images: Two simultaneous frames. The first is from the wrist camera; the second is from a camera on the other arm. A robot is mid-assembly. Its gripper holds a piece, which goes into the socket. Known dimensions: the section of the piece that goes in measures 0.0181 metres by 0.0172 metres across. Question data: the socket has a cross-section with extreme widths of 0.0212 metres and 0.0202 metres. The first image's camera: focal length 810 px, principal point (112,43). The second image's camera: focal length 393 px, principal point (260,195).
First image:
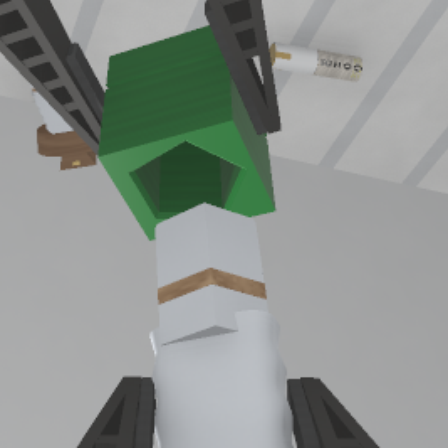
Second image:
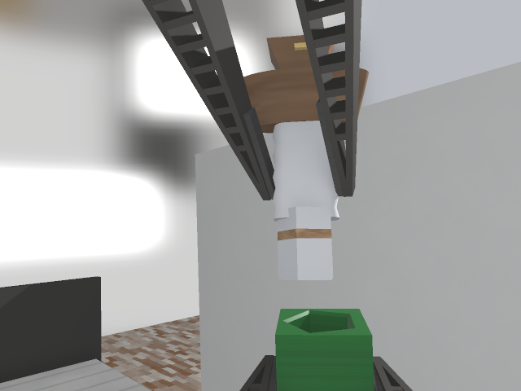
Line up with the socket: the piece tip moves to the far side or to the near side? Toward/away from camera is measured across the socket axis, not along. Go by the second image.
Far side
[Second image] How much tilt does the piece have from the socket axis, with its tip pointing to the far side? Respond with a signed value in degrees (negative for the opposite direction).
-11
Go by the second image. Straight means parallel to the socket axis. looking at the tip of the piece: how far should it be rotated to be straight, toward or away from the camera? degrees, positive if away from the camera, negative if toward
+11°
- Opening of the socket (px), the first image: (188,184)
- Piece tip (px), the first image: (205,229)
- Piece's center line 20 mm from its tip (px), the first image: (214,335)
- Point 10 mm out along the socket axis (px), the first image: (188,223)
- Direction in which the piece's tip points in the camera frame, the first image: [0.00, -0.73, 0.68]
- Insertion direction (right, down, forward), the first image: [0.07, -0.60, 0.79]
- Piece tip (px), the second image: (307,279)
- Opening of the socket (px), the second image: (321,320)
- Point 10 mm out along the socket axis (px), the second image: (320,289)
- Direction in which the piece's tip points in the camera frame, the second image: [0.01, 0.98, -0.19]
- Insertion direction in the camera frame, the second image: [0.03, 1.00, 0.00]
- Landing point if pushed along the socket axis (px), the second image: (309,322)
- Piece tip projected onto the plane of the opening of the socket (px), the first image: (203,175)
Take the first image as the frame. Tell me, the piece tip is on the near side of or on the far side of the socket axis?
Near side
